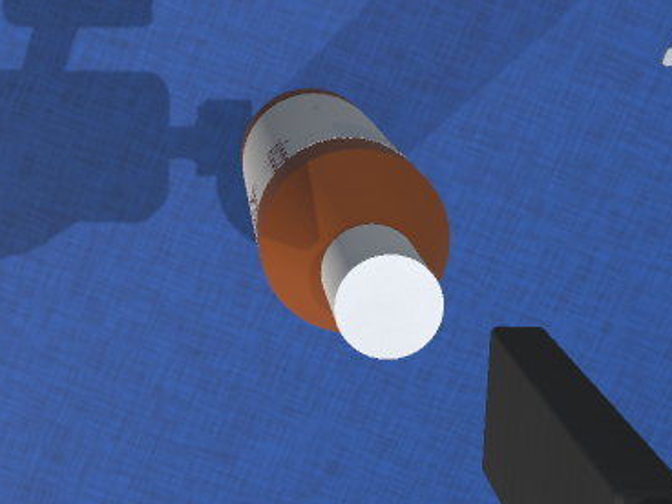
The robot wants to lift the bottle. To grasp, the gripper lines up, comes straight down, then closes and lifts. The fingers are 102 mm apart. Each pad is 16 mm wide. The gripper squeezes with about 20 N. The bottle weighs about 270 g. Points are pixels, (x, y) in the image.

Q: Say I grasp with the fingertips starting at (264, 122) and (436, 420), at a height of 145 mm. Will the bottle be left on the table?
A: No
